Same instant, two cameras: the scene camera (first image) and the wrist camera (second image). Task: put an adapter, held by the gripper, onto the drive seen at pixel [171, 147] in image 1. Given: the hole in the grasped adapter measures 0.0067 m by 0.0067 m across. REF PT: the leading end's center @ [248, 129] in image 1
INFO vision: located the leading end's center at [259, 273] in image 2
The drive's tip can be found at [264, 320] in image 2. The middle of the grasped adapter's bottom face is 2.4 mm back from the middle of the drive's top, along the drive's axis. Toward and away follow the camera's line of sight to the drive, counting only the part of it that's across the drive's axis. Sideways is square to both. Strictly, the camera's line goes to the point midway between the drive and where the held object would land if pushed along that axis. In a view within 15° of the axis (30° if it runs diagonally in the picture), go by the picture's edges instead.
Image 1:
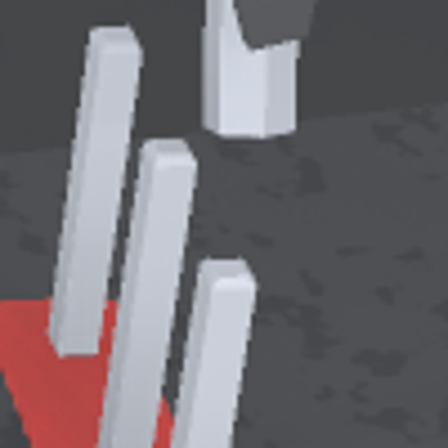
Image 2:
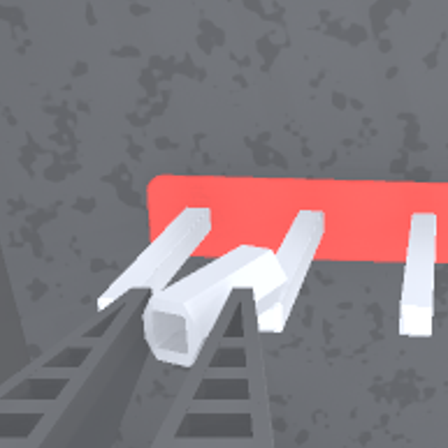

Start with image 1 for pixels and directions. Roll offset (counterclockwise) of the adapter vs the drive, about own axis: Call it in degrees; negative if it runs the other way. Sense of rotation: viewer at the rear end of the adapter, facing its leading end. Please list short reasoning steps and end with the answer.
Across its leading end, its midline runs from [210, 131] to [286, 127]
Matched to the drive, that would run from [210, 130] to [287, 128]
So it's rolled about 2° counterclockwise
Answer: 2
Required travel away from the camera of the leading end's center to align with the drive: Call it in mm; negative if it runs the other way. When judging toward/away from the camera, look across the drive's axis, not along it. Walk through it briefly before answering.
Image 1: leading end at [248, 129], drive at [171, 147]
Image 2: leading end at [259, 273], drive at [264, 320]
Let g be the gap along the axis, d the offset away from image 1's camera, and s the offset to the right in image 1
s ≈ 10.2 mm
In image 1 it looks 4.1 mm out along the axis: 0.85 g + 0.53 d = 4.1
In image 2 it looks -4.6 mm across the axis (right is positive): -1.0 d - 0.07 s = -4.6
Solving: g = 2.4 mm, d = 3.9 mm
Answer: -3.9
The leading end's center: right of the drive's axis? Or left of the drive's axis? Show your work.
Leading end at [248, 129], drive at [171, 147]
Gap along the axis ≈ 2.4 mm
Pushed straight on, it lands at [246, 144]
Its miss has a component of 73.8 px right
Scale that way ≈ 7.25 px/mm
Offset = 73.8 / 7.25 = 10.2 mm
Answer: Right
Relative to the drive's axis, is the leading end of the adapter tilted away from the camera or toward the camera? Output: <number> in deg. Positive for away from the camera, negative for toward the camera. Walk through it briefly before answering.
If it were straight, the adapter would be seen about 58° from end-on
It's seen about 79° from end-on
Its rear end leans 79 - 58 = 21° away from the camera, so its leading end points toward the camera
Answer: -21
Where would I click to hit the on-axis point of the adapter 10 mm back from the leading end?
[250, 58]
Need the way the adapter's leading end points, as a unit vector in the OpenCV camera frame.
[0.00, 0.98, 0.18]
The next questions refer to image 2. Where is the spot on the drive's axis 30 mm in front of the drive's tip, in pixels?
[221, 409]
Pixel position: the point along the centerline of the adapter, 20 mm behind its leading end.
[188, 319]
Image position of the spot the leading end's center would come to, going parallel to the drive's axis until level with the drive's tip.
[262, 268]
